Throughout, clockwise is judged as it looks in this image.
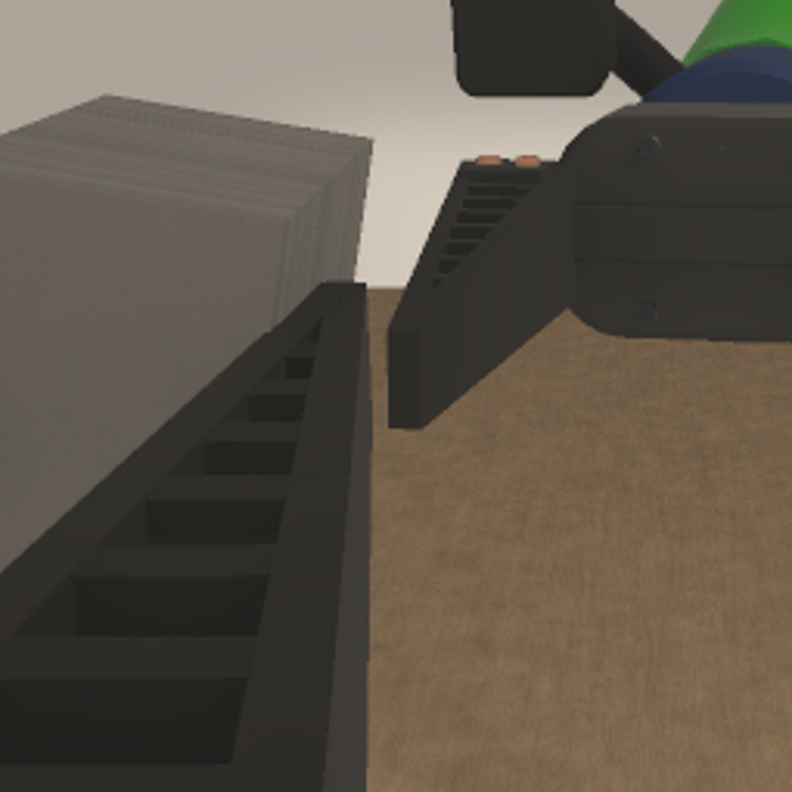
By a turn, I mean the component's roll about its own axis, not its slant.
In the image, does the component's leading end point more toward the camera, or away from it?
away
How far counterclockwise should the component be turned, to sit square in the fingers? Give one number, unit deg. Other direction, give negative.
10.3
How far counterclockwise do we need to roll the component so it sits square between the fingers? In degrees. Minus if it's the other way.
10.3
